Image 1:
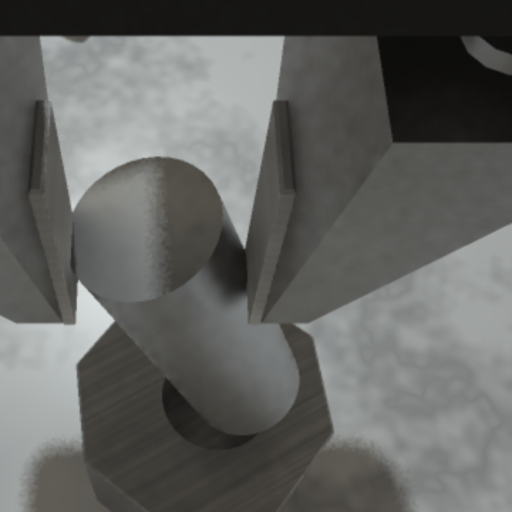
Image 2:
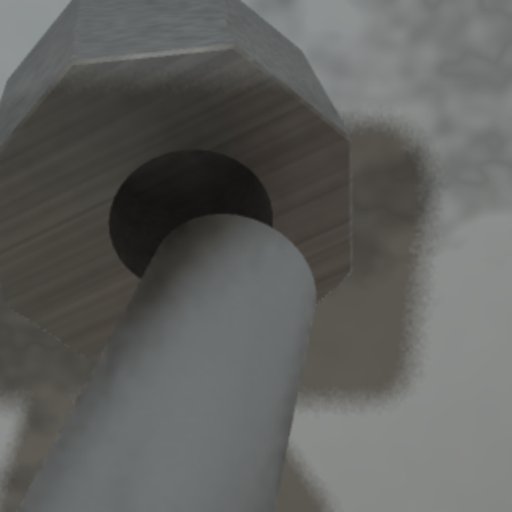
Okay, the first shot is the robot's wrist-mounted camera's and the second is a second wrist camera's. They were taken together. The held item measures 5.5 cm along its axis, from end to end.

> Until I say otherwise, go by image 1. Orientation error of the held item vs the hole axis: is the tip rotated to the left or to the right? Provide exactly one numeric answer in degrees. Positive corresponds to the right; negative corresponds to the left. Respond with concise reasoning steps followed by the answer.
Tip at [243, 381]
50 mm back along its center line: [154, 245]
If it were straight, that would be at [282, 238]
The difference has a component of 123.6 px to the left
At about 8.46 px/mm, that's 123.6 / 8.46 = 14.6 mm
Its tail end leans asin(14.6 / 50) = 17° that way, so its tip points to the right
=> 17
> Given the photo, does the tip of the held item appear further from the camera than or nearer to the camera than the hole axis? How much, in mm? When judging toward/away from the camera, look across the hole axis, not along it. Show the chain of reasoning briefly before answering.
Image 1: tip at [243, 381], hole at [217, 395]
Image 2: tip at [231, 288], hole at [190, 223]
Let g be the gap along the axis, d the offset away from image 1's camera, and s the offset to the right in image 1
s ≈ 4.1 mm
In image 1 it looks 3.3 mm out along the axis: 0.32 g + 0.95 d - 0.04 s = 3.3
In image 2 it looks 7.9 mm out along the axis: 0.5 g - 0.79 d + 0.36 s = 7.9
Solving: g = 12.1 mm, d = -0.4 mm
=> nearer, 0.4 mm
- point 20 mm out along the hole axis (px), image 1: [224, 356]
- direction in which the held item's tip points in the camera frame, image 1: [0.30, 0.43, 0.85]
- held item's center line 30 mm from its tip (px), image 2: [164, 474]
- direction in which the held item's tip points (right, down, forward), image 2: [0.31, -0.37, 0.88]
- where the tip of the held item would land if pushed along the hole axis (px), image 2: [220, 234]
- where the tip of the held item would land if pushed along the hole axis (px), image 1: [238, 402]
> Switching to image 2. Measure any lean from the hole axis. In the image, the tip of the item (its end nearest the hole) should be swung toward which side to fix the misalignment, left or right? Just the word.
left
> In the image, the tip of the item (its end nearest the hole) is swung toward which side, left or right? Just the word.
right
